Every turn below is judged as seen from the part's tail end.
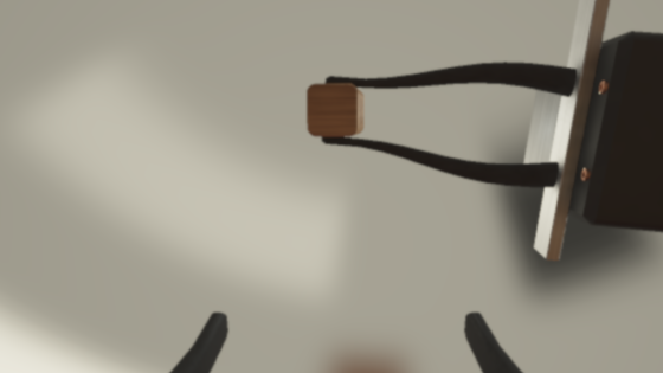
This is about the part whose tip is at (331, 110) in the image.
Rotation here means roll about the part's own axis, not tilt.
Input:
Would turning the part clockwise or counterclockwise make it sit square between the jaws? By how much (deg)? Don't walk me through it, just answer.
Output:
5 degrees counterclockwise
